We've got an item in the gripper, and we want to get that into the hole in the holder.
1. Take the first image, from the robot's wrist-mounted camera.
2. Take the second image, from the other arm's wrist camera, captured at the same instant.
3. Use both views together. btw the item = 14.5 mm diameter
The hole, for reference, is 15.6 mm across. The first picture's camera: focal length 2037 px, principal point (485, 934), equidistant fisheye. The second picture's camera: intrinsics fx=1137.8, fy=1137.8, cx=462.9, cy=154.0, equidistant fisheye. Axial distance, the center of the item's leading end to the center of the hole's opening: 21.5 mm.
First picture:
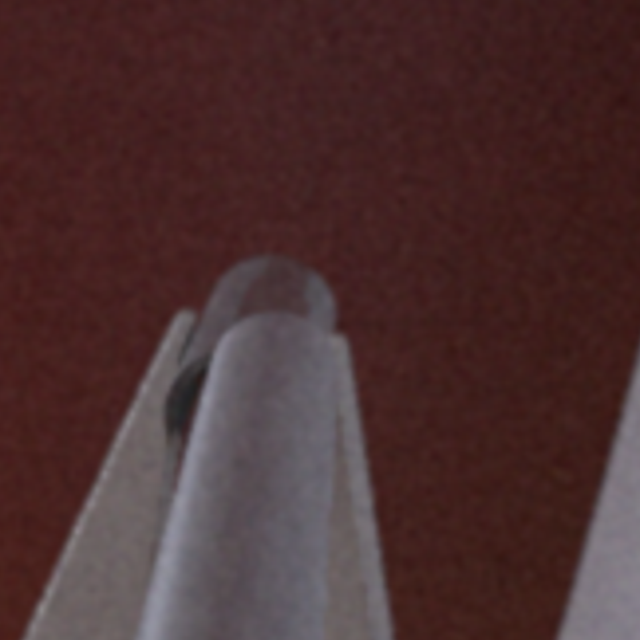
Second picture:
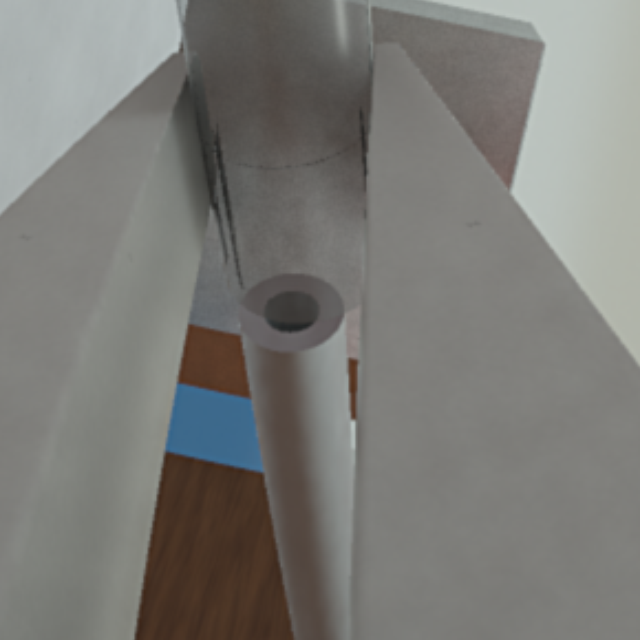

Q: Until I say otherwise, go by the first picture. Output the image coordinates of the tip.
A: (275, 372)
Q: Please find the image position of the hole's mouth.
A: (236, 418)
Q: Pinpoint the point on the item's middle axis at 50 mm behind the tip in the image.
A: (250, 520)
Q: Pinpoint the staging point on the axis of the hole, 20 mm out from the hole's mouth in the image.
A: (217, 473)
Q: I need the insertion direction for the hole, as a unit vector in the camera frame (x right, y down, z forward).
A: [0.00, -0.56, 0.83]
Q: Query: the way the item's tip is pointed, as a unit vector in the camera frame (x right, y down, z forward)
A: [-0.05, -0.52, 0.85]
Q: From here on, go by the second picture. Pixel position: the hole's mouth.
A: (305, 265)
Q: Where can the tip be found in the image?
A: (291, 311)
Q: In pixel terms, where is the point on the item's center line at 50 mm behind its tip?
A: (313, 508)
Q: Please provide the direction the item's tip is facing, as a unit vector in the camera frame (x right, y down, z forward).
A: [0.04, -0.77, -0.64]
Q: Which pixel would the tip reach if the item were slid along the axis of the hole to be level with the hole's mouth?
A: (273, 188)
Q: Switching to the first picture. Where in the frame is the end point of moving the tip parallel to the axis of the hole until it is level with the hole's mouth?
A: (291, 320)
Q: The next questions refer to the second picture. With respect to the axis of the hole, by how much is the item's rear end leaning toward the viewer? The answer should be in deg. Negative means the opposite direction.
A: -3
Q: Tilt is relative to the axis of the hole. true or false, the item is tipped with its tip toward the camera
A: true
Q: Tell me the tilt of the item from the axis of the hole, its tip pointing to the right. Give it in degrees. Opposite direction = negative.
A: 2
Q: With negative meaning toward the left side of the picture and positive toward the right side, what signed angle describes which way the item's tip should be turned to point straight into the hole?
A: -2°
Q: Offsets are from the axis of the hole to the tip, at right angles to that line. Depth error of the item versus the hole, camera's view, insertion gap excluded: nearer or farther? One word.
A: farther
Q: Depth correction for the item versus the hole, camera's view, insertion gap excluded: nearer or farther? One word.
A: nearer
